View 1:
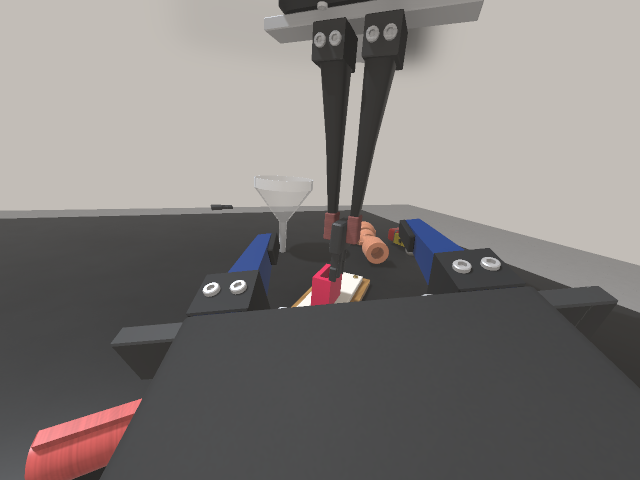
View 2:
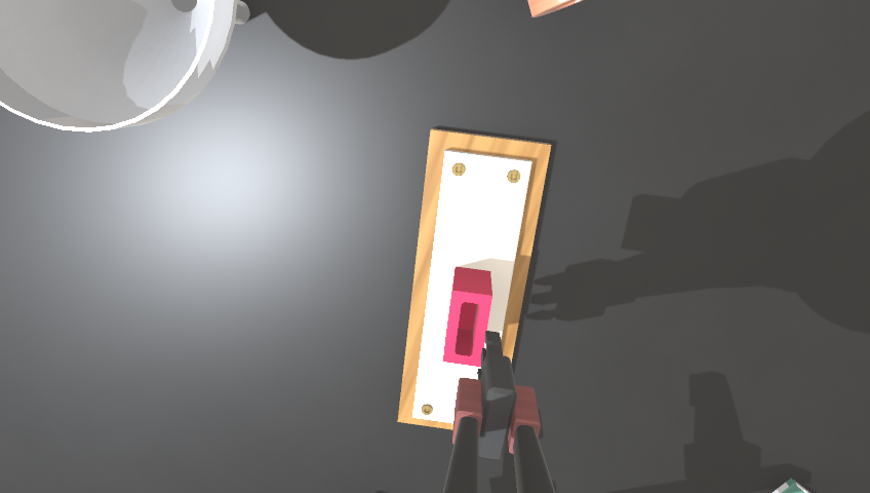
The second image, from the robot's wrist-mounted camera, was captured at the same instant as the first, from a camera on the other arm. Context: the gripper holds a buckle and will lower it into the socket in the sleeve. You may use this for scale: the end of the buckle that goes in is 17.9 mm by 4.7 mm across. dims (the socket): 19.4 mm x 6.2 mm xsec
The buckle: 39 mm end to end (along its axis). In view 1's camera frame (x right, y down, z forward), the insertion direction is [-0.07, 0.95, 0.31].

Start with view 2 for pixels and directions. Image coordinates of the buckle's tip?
[488, 353]
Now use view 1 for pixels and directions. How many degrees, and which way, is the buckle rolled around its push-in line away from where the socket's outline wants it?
2.0° clockwise.
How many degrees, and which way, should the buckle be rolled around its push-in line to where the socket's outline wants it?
2.0° counterclockwise.
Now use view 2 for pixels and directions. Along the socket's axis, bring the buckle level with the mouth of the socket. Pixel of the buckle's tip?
[488, 351]
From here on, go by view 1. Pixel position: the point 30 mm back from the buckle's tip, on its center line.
[341, 234]
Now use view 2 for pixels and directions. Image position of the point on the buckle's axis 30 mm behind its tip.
[493, 406]
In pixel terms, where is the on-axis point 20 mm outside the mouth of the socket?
[466, 360]
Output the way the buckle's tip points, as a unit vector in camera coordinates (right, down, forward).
[0.04, -0.31, 0.95]
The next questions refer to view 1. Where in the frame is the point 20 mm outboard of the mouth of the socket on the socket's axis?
[330, 245]
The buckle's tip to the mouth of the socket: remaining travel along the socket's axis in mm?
1.3 mm
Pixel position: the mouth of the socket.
[328, 272]
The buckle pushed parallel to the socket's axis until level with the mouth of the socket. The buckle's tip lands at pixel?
[336, 278]
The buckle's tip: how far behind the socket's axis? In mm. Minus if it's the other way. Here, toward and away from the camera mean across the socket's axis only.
-8.9
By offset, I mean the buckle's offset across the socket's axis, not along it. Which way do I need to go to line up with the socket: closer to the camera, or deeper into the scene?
Deeper into the scene.
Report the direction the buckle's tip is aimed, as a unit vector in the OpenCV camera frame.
[-0.10, 0.94, 0.32]
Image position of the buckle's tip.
[336, 276]
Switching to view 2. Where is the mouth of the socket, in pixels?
[467, 329]
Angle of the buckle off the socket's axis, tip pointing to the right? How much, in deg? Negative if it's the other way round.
-1.6
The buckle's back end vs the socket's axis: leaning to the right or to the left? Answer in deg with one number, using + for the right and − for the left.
1.6
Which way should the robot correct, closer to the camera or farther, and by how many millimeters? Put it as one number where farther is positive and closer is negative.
-7.9 mm
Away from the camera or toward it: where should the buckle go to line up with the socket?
Toward it
